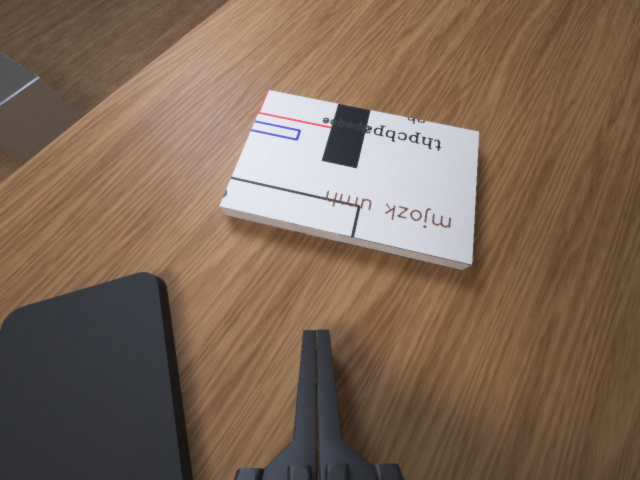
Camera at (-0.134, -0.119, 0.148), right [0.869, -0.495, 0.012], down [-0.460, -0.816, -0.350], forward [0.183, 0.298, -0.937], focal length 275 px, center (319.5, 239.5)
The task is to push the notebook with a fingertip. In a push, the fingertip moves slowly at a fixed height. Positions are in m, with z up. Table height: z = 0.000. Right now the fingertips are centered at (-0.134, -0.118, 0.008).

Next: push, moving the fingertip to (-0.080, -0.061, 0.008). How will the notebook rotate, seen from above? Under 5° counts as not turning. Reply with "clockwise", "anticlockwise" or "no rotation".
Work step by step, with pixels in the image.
The push goes from (316, 341) to (349, 200).
In the image, it goes mostly up.
The center of mass is at (356, 172).
The push's line passes through the center of mass.
Pushing up, through the center of mass, slides it with almost no turn.
Answer: no rotation
